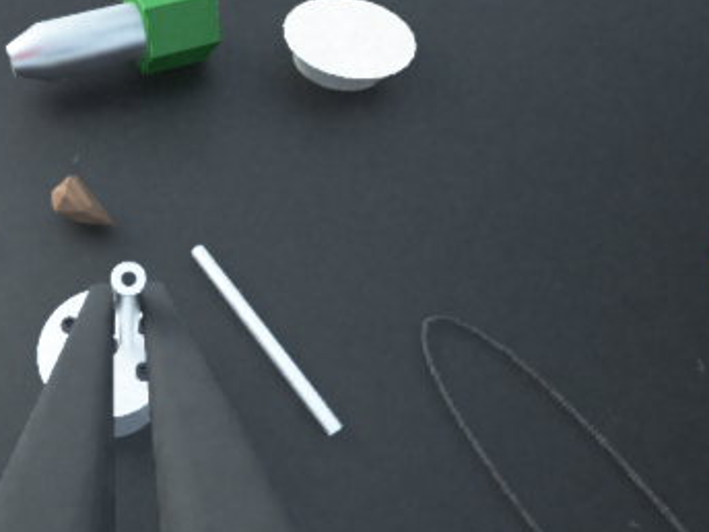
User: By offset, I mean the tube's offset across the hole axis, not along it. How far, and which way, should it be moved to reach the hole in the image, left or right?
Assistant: 6.7 mm left

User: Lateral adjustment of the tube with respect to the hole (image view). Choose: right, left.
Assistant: Left

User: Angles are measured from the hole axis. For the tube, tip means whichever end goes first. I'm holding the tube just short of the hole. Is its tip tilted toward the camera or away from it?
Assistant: Away from the camera.

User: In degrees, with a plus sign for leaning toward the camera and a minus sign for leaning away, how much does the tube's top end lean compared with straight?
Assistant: +15.6°
